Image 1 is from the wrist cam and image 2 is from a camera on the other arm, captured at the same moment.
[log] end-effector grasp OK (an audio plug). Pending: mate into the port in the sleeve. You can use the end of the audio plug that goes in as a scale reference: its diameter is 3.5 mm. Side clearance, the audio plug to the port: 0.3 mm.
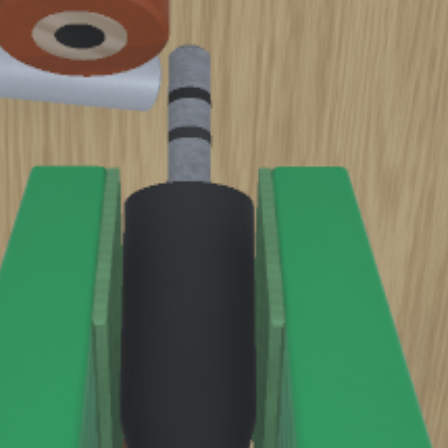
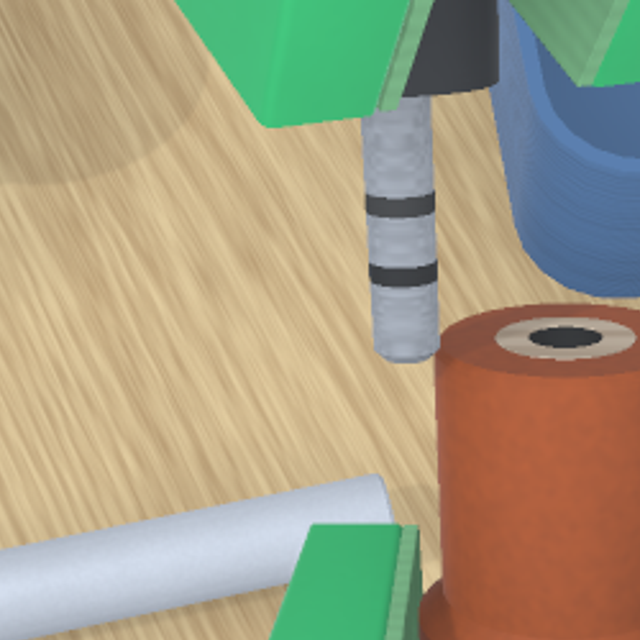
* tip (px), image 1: (189, 51)
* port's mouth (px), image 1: (79, 36)
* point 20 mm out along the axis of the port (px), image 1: (70, 266)
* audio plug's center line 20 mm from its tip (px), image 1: (188, 278)
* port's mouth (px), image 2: (565, 337)
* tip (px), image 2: (407, 356)
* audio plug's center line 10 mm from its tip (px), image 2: (398, 164)
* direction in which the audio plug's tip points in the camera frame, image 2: [0.00, 0.89, 0.45]
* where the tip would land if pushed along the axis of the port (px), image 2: (407, 359)
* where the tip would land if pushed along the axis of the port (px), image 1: (189, 50)

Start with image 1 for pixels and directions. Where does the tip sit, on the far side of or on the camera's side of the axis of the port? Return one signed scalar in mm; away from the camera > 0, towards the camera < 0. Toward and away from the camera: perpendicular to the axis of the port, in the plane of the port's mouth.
1.9

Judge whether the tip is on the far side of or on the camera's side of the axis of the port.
far side

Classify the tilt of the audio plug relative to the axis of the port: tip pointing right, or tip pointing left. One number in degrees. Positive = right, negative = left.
0

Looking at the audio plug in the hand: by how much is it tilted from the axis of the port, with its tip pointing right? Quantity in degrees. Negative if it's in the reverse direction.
0
